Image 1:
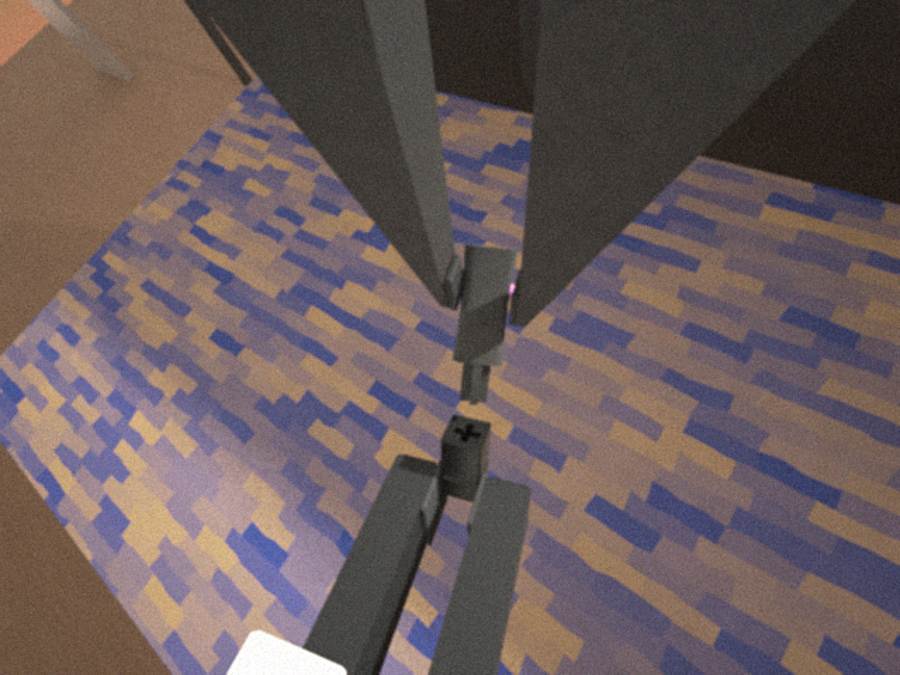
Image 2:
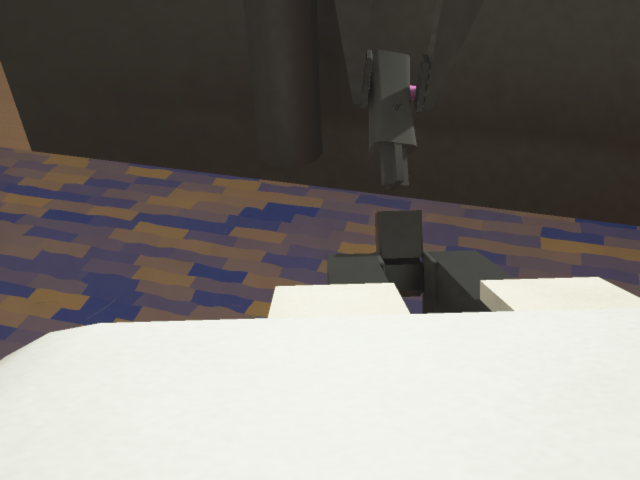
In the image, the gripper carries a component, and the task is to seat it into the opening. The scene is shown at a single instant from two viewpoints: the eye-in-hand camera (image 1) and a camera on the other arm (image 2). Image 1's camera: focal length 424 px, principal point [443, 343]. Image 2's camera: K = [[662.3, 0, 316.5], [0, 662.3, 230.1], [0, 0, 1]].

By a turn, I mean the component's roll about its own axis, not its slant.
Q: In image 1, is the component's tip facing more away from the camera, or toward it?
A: Away
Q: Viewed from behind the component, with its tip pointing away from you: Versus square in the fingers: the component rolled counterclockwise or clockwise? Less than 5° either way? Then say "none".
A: Counterclockwise
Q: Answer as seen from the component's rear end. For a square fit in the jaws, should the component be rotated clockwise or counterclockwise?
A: Clockwise
